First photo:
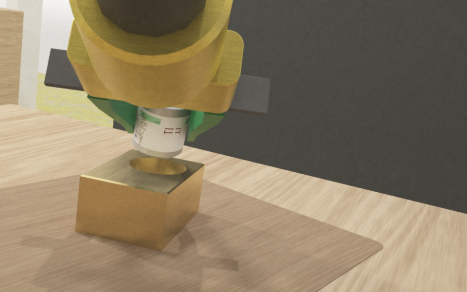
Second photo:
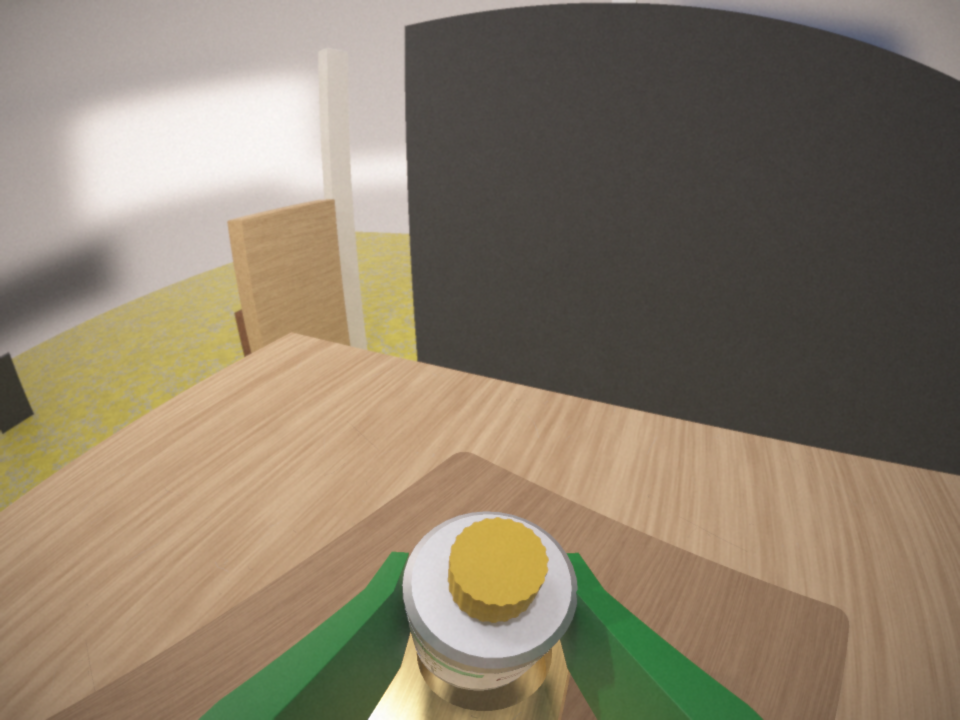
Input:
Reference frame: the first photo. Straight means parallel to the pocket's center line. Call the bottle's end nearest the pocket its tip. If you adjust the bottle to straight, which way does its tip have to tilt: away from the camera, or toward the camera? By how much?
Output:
Toward the camera, 12.4 degrees
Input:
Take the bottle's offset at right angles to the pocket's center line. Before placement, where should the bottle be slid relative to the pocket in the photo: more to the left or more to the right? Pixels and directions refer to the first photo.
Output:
It should be slid more to the right.
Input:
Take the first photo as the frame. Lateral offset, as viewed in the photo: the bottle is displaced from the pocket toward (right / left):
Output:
Left
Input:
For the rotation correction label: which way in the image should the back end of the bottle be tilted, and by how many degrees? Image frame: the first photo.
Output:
Left, 4.4°
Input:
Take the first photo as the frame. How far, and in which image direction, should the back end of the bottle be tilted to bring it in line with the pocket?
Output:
4.4° to the left
